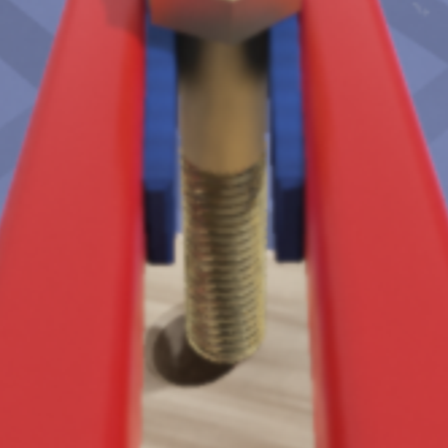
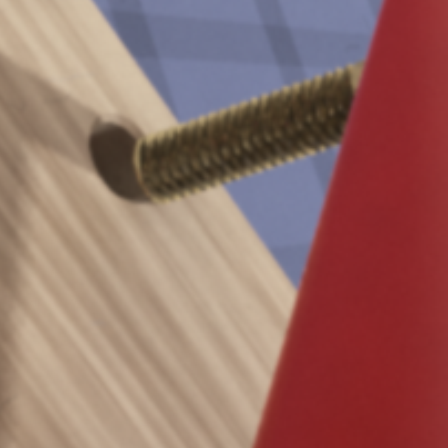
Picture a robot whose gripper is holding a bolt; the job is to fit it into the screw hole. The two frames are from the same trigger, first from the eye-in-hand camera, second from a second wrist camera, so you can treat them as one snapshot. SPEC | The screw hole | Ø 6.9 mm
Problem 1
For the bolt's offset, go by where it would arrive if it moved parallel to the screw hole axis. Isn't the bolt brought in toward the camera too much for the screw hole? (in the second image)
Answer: No
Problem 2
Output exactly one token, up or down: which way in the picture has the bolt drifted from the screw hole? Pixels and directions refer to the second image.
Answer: down
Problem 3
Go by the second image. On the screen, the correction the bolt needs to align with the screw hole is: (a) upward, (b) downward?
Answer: (a) upward
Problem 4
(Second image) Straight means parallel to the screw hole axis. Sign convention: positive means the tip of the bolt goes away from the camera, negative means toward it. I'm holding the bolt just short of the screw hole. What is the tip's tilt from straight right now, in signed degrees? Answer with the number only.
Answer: -7.1
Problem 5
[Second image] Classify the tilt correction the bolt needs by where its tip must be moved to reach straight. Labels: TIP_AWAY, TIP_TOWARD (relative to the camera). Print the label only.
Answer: TIP_AWAY
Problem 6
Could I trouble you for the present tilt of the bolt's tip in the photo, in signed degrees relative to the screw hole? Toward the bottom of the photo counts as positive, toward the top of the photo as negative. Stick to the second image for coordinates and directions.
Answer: -9.2°
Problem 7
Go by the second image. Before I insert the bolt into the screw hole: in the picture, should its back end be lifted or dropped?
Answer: Lifted
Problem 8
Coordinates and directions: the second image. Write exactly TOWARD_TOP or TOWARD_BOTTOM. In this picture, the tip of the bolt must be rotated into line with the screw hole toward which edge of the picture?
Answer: TOWARD_BOTTOM
